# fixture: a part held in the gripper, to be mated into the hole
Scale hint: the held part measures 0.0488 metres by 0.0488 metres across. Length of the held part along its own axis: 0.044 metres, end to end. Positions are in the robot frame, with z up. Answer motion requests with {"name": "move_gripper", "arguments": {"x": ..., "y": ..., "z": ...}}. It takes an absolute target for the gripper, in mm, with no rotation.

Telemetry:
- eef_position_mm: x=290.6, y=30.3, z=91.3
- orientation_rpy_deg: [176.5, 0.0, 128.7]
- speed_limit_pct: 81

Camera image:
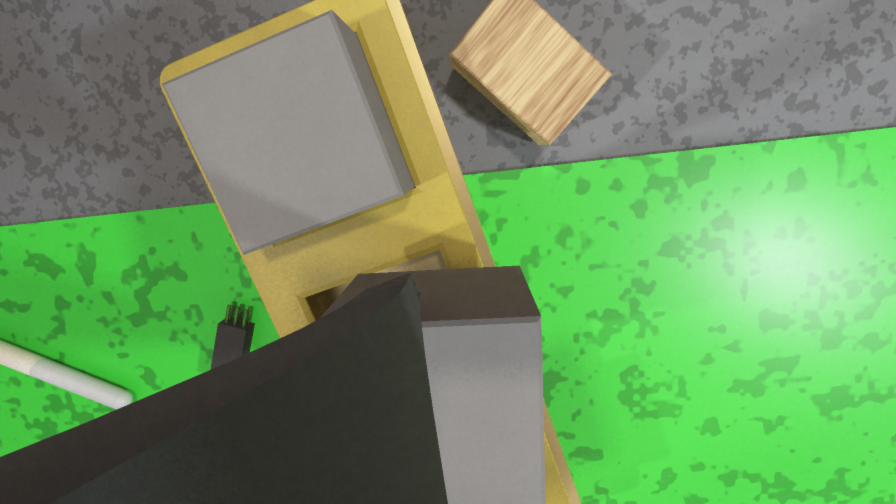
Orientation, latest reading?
[176.5, 0.0, 128.7]

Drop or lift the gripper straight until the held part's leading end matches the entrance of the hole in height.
{"name": "move_gripper", "arguments": {"x": 290.6, "y": 30.3, "z": 79.5}}
